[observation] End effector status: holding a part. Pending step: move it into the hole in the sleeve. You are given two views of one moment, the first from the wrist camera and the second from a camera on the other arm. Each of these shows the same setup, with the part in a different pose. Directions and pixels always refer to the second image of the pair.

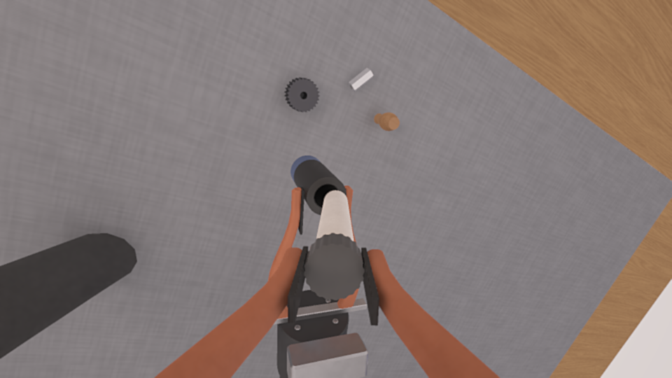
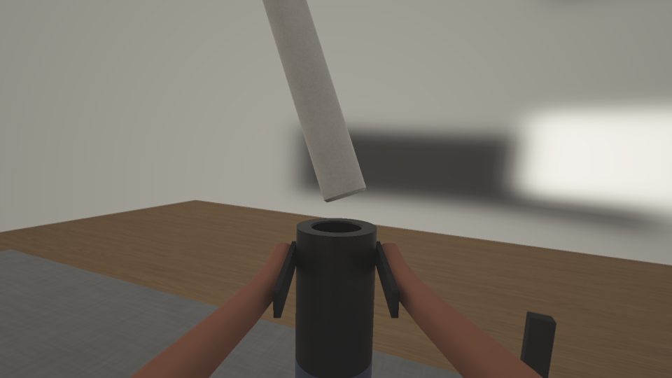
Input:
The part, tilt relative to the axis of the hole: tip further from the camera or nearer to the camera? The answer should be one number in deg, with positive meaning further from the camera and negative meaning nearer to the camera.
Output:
-9
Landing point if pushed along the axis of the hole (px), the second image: (345, 226)
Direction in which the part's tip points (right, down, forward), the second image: [0.30, 0.95, -0.06]

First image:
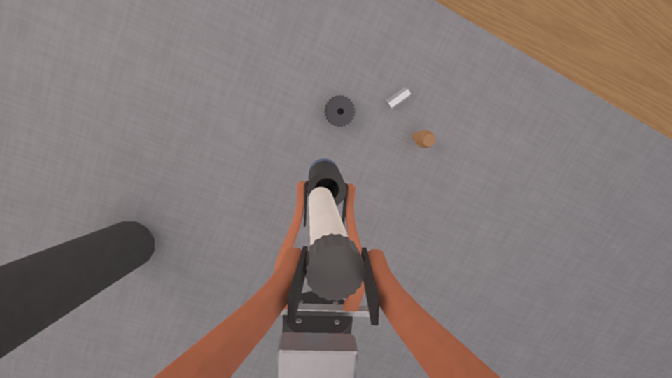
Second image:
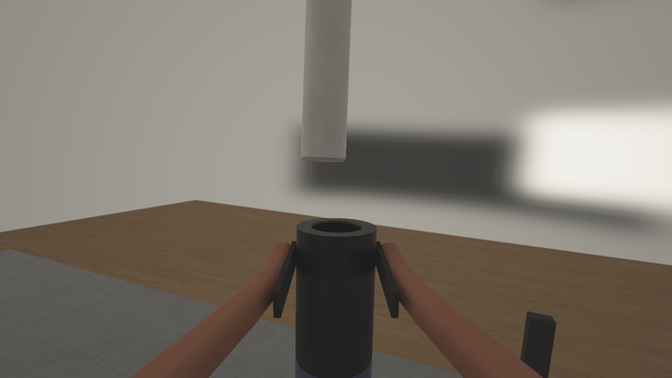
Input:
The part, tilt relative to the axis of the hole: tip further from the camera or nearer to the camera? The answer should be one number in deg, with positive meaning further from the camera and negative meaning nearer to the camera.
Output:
-3
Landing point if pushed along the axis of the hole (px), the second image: (322, 225)
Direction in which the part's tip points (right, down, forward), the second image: [-0.04, 1.00, 0.05]

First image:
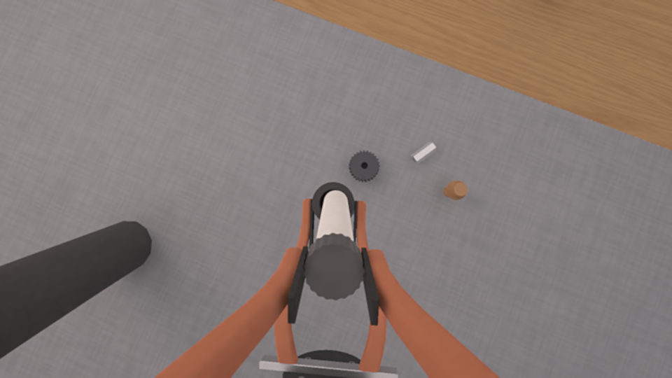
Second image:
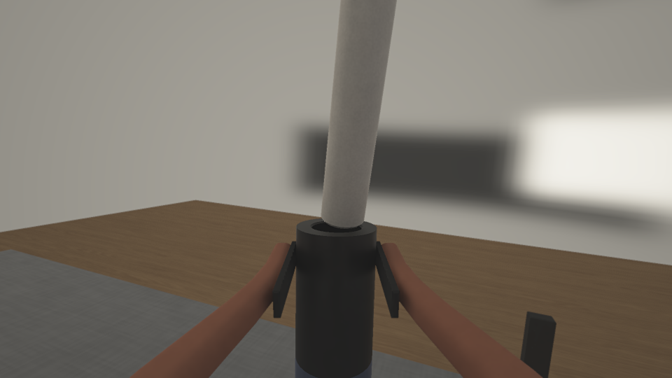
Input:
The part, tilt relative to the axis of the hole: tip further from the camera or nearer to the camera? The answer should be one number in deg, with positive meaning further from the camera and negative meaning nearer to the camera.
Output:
15
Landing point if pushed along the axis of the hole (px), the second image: (342, 225)
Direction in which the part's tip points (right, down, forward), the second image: [-0.10, 0.93, 0.36]

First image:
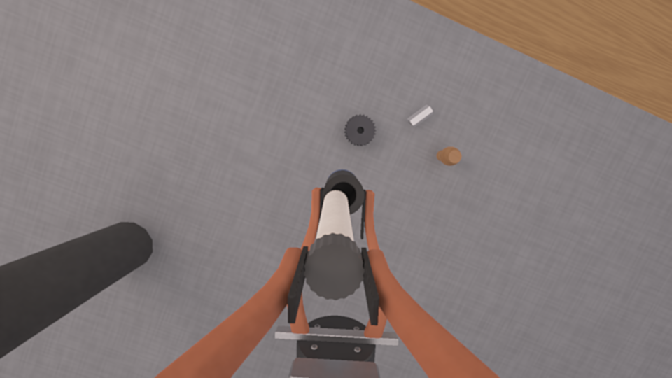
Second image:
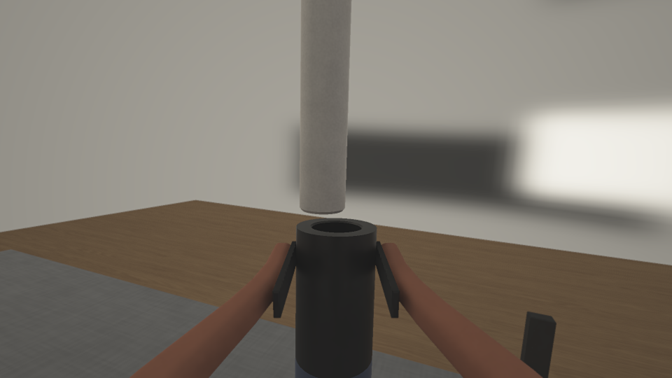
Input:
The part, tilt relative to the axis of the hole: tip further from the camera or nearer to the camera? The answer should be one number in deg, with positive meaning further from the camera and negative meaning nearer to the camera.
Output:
3
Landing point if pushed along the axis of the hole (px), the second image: (321, 228)
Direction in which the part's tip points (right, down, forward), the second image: [-0.03, 0.99, 0.16]
